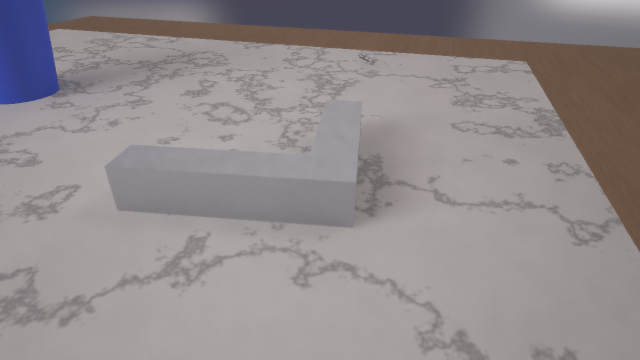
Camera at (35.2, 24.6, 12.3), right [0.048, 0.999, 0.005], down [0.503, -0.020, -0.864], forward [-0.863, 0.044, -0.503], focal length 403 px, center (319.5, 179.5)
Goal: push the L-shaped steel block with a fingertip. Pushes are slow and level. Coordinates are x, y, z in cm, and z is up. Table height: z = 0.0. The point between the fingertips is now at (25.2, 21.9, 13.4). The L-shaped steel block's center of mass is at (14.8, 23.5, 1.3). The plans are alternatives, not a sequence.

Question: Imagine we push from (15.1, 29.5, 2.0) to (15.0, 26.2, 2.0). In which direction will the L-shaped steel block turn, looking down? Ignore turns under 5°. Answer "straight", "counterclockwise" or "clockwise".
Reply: straight

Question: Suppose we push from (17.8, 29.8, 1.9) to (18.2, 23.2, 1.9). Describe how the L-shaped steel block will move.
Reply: It slides, and turns clockwise by about 25° (seen from above).

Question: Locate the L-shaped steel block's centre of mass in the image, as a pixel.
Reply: (283, 165)

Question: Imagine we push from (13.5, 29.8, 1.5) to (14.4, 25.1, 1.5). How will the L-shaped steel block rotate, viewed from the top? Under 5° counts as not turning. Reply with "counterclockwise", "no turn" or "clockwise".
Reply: no turn
